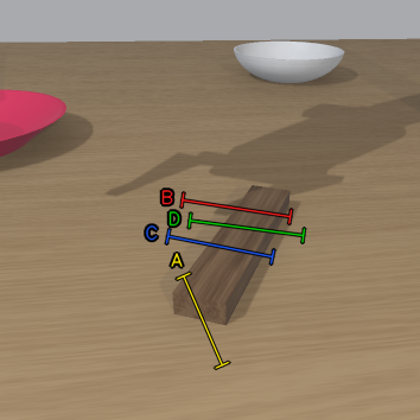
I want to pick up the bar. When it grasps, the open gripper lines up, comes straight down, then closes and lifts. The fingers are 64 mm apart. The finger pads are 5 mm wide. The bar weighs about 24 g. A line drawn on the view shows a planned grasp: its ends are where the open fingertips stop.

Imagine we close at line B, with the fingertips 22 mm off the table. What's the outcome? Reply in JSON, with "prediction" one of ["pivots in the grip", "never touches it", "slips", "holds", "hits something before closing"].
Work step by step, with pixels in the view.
Open fingertips: (182, 200) and (290, 216)
Way in: clear.
Between the pads: nothing. They close 10 mm short of it.
Answer: {"prediction": "never touches it"}
